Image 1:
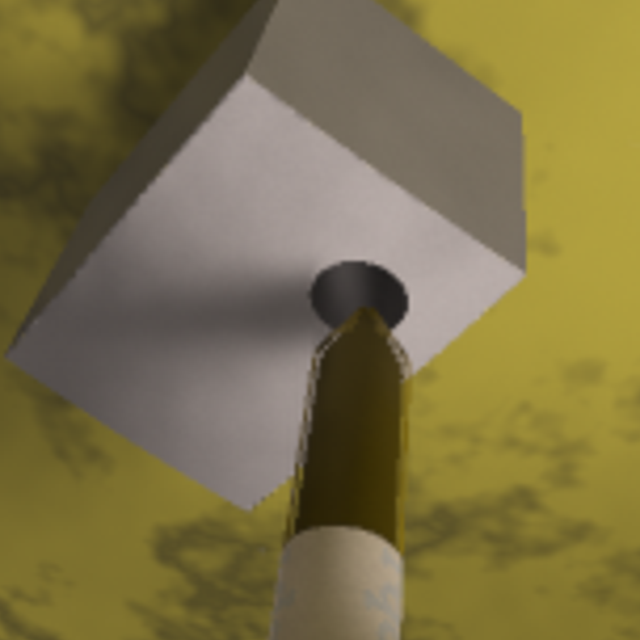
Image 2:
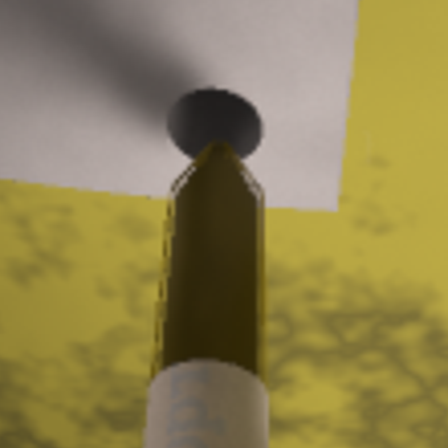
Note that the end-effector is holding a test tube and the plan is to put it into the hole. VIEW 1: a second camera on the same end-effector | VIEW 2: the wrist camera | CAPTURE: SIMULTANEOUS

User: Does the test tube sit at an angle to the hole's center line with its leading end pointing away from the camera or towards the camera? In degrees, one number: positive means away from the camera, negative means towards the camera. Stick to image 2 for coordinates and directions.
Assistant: -0.5
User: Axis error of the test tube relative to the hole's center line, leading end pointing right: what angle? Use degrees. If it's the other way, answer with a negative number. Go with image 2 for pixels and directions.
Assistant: -2.7
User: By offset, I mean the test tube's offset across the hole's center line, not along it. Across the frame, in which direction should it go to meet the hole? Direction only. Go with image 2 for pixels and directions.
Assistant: left
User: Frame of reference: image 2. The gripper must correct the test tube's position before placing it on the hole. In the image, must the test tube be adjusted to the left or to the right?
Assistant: To the left
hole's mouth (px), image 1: (359, 299)
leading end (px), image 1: (366, 315)
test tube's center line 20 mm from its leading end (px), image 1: (355, 420)
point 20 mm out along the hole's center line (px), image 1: (340, 404)
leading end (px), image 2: (219, 148)
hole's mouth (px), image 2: (214, 127)
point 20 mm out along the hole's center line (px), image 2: (200, 226)
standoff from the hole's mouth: 3.2 mm
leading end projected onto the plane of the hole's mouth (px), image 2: (221, 134)
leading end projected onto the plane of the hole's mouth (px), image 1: (369, 299)
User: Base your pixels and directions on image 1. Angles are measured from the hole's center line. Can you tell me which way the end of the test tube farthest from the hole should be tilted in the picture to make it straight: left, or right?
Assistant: Left
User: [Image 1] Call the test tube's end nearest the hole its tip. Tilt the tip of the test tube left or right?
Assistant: Right
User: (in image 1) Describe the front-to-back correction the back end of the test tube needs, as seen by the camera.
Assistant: Leaning away from the camera
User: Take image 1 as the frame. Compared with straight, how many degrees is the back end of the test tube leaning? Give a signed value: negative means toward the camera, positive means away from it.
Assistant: -1.9°
